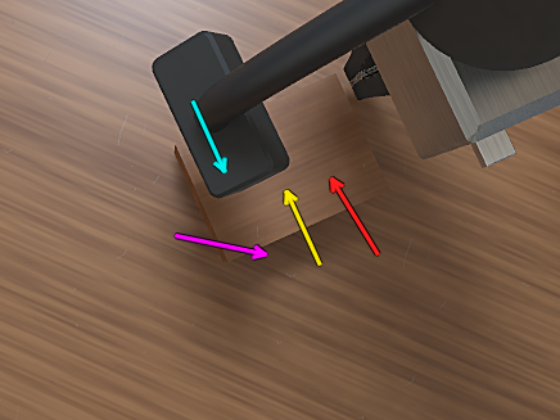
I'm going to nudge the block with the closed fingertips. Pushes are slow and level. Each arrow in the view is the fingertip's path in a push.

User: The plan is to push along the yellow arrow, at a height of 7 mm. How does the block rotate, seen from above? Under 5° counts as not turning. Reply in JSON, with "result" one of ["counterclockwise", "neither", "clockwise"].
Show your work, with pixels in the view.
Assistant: The push goes from (319, 263) to (286, 191).
In the view, it goes mostly up.
The center of mass is at (277, 170).
The push's line passes through the center of mass.
Pushing up, through the center of mass, slides it with almost no turn.
Answer: {"result": "neither"}
